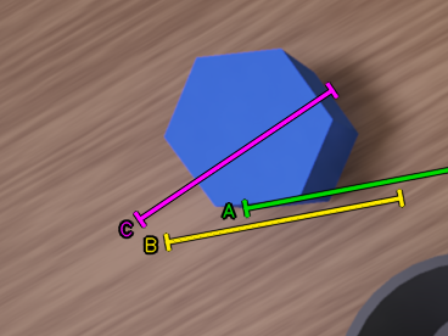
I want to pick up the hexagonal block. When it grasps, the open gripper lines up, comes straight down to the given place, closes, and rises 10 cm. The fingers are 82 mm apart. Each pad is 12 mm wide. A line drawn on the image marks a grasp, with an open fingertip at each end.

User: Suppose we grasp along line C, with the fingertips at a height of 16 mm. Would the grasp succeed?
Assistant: Yes.
